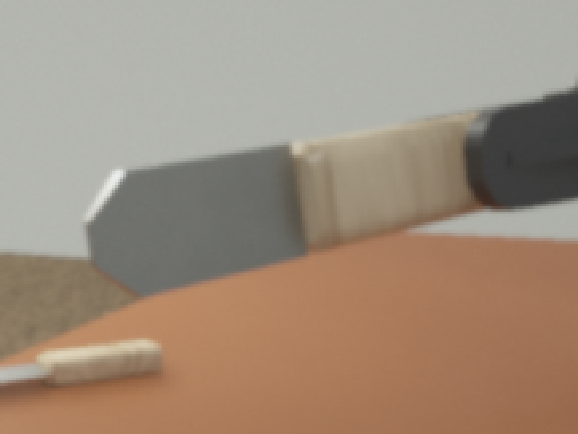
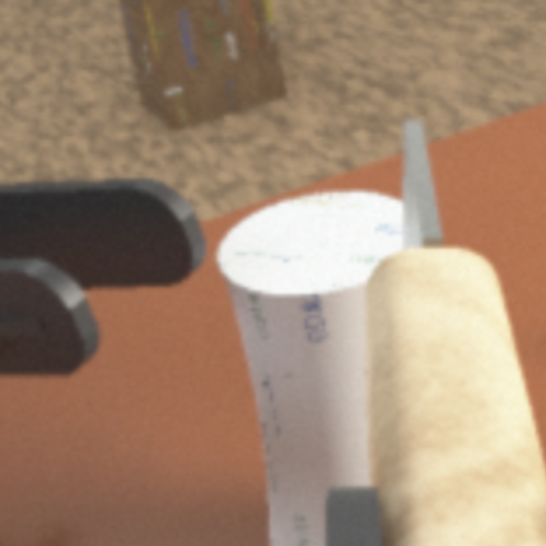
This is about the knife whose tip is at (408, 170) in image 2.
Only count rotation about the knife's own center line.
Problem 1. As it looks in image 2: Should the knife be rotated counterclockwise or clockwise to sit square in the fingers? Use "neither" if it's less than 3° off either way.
neither
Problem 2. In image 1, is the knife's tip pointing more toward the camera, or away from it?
toward
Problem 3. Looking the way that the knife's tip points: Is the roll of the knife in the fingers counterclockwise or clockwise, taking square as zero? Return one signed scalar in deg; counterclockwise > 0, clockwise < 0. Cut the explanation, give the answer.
0
